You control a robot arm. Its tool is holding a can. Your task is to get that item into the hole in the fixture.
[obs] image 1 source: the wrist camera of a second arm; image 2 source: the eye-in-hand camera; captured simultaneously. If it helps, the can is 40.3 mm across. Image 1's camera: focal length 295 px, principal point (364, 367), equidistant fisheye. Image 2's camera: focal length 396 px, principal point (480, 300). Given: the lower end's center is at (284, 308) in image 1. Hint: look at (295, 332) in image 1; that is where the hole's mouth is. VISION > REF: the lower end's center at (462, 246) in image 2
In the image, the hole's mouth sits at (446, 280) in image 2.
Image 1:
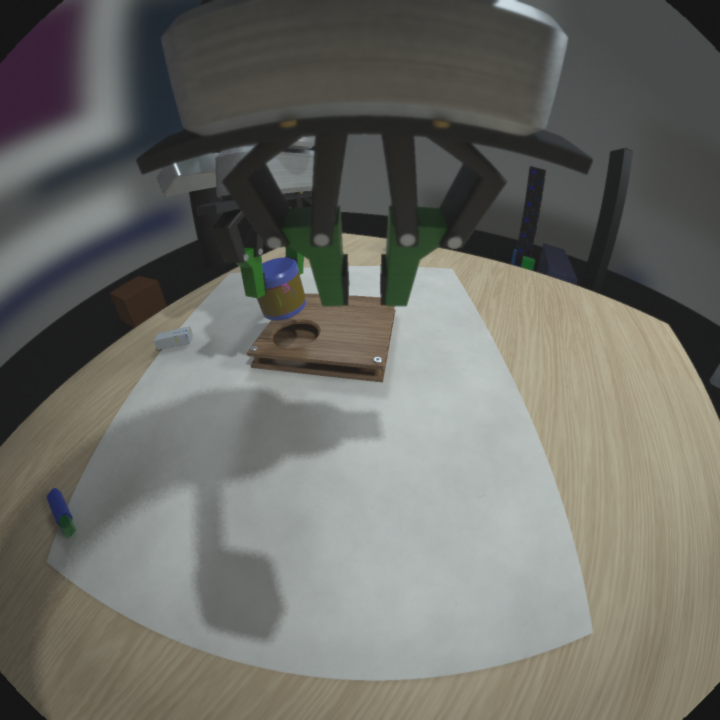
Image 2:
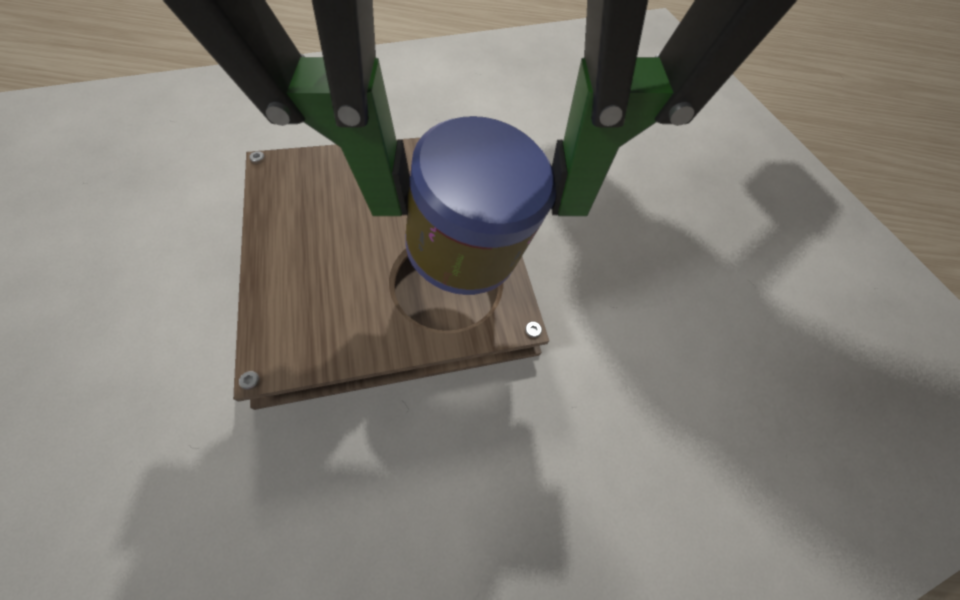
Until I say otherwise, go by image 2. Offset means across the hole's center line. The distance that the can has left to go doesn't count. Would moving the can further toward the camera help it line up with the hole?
No

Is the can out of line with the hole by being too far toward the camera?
Yes

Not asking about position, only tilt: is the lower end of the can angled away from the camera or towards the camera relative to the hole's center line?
Away

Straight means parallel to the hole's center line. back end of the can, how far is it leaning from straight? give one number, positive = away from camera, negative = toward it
-3.0°

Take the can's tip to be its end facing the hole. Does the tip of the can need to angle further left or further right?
Further right

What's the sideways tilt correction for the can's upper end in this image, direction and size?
Left, 7.3°
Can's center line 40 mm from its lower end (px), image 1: (272, 268)
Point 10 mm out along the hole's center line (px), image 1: (293, 323)
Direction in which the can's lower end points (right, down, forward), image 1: [0.11, 0.69, 0.71]
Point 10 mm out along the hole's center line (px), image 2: (447, 268)
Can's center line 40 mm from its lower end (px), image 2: (487, 167)
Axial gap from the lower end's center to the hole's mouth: 29.0 mm
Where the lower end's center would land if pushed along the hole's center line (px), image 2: (458, 286)
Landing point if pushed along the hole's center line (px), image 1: (290, 335)

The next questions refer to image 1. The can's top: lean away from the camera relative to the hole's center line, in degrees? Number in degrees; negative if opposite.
-3.6

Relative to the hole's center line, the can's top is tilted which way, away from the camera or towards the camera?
Towards

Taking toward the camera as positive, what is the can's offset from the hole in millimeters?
2.5 mm

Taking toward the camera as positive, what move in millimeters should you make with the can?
-2.5 mm
